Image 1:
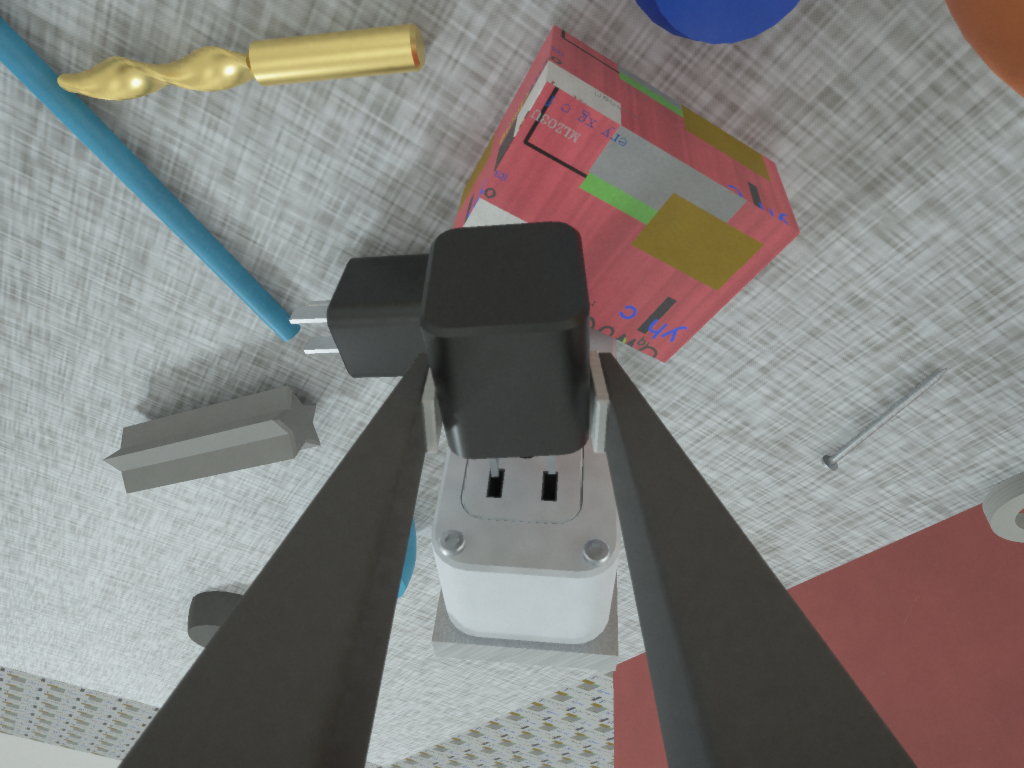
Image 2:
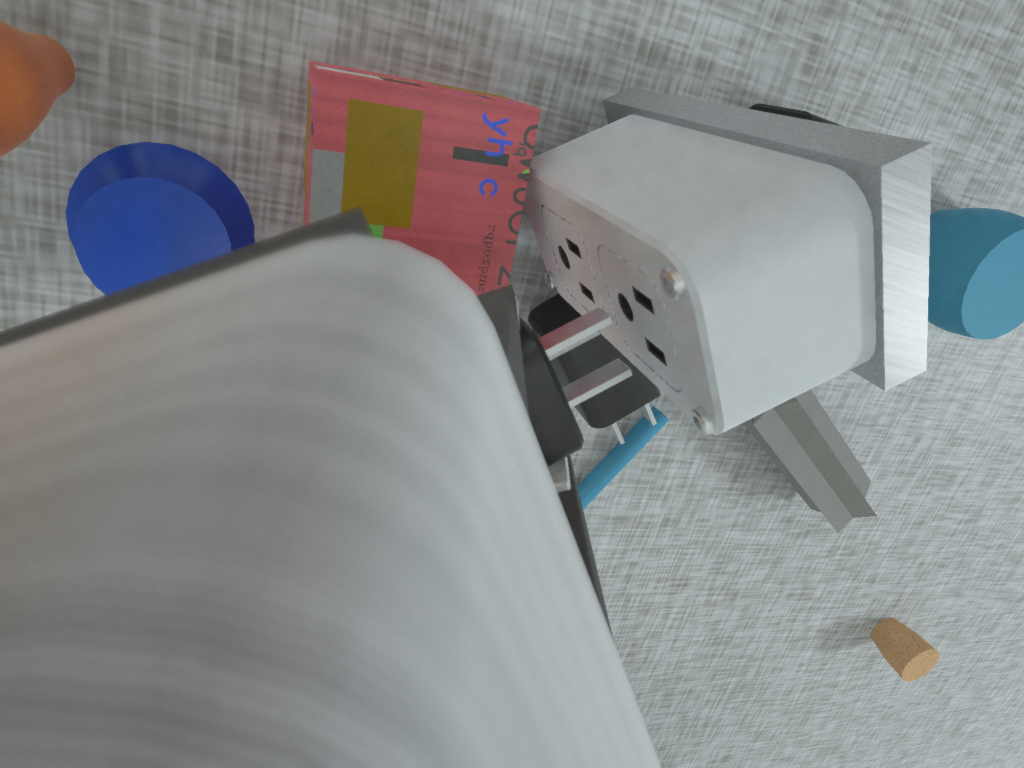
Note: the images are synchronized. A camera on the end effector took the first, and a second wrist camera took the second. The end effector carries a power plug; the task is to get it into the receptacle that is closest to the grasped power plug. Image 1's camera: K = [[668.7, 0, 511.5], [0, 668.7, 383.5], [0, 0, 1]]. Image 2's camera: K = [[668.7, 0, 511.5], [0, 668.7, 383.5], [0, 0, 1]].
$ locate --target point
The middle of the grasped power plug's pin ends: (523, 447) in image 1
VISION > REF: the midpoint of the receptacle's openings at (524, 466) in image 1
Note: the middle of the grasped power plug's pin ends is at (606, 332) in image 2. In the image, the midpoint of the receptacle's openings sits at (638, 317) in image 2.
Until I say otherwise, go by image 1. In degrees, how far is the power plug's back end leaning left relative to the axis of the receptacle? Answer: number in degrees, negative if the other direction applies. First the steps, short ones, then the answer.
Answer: Tip at (523, 447)
50 mm back along its center line: (504, 270)
If it were straight, that would be at (517, 271)
The difference has a component of 13.7 px left
At about 5.61 px/mm, that's 13.7 / 5.61 = 2.4 mm
Its back end leans asin(2.4 / 50) = 3° that way, so its tip points right
Final answer: 3

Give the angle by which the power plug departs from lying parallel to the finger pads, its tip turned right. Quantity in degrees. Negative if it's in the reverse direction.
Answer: 4

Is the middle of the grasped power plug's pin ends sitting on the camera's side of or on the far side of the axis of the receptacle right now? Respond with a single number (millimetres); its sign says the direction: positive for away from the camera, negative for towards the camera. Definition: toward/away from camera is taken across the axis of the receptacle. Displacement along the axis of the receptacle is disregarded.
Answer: 0.0

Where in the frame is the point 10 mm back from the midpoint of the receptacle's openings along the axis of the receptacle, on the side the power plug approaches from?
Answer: (523, 440)

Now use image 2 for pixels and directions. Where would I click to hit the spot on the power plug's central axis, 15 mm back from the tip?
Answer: (544, 365)

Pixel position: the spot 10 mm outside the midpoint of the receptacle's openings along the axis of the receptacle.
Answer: (596, 337)

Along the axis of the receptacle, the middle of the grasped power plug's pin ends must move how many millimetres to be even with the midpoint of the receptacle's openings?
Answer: 7.5 mm

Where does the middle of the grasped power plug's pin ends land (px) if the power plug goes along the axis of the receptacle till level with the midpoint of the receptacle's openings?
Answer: (638, 317)

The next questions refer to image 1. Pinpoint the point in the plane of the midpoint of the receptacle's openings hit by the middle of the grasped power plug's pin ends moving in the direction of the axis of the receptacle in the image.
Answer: (523, 466)
